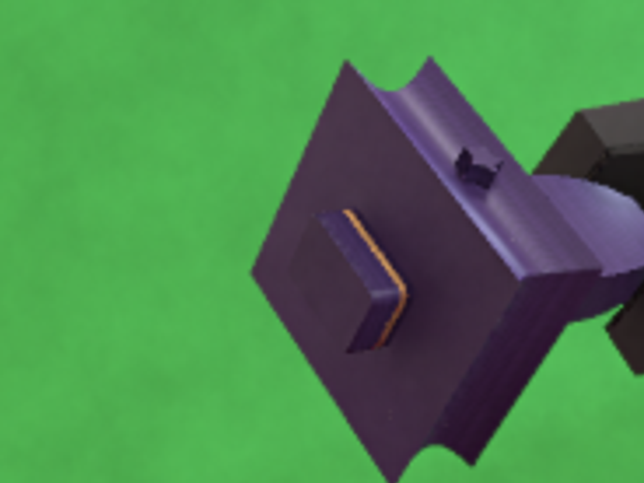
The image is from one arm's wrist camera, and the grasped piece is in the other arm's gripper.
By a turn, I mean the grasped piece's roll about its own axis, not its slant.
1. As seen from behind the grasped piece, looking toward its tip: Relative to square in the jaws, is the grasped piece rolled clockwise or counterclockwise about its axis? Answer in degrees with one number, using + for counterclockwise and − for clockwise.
-6
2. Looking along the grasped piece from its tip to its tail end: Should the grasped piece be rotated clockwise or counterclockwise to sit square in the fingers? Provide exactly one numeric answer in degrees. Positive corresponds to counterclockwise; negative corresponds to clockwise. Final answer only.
-6
